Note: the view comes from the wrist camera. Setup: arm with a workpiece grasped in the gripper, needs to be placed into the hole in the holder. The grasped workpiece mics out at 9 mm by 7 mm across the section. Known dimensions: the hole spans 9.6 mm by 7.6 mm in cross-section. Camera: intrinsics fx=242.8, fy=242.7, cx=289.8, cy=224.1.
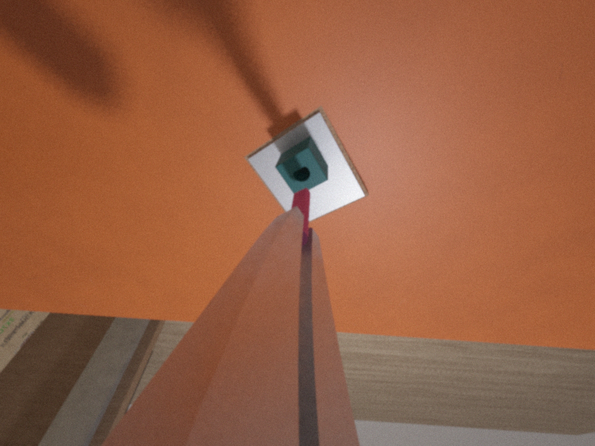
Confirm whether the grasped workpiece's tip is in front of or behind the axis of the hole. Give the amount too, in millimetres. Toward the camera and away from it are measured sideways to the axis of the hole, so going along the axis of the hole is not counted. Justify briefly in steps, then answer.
Leading end at (302,194), hole at (301,173)
Gap along the axis ≈ 10.9 mm
Pushed straight in, it lands at (303,185)
Its miss has a component of 11.0 px away from the viewer
Scale that way ≈ 1.65 px/mm
Offset = 11.0 / 1.65 = 6.7 mm
So: Behind, 6.7 mm

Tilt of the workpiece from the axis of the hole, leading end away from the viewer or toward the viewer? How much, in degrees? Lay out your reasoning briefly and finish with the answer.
If it were straight, the workpiece would be seen about 28° from end-on
It's seen about 27° from end-on
Its tail end leans 28 - 27 = 1° toward the viewer, so its leading end points away from the viewer
So: Away, 1°

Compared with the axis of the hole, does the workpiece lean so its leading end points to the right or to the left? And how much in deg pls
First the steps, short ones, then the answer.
Leading end at (302,194)
10 mm back along its center line: (301,203)
If it were straight, that would be at (300,203)
The difference has a component of 0.6 px to the right
At about 2.01 px/mm, that's 0.6 / 2.01 = 0.3 mm
Its tail end leans asin(0.3 / 10) = 2° that way, so its leading end points to the left
So: Left, 2°

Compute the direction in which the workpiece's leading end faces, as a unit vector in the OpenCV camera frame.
[0.10, -0.56, 0.82]

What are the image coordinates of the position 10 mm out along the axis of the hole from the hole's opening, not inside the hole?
(299,181)

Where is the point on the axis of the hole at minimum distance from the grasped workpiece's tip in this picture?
(299,182)
